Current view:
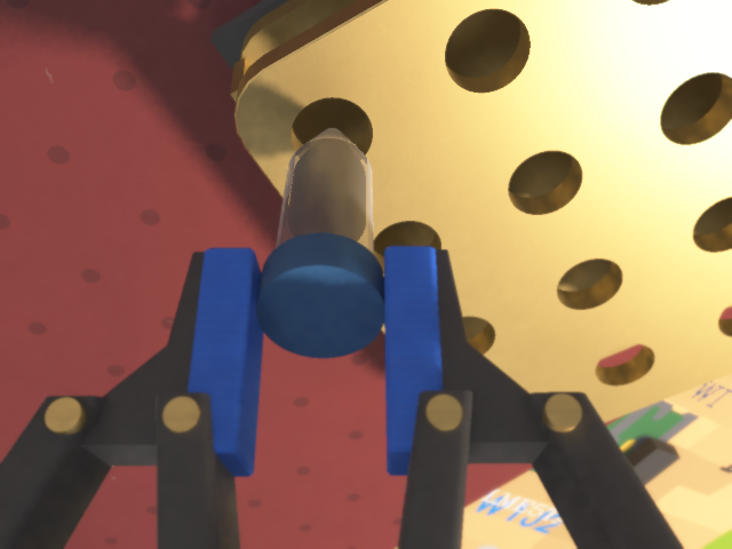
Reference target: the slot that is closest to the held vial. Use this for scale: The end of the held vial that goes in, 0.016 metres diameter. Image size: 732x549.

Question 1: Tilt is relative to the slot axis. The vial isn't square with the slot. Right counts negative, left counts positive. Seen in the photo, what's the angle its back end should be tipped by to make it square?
-5.4°
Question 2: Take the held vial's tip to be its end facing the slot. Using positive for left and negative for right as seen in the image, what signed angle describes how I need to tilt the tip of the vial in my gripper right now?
5.4°
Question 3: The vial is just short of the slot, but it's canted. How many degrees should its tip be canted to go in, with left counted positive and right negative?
+5.4°
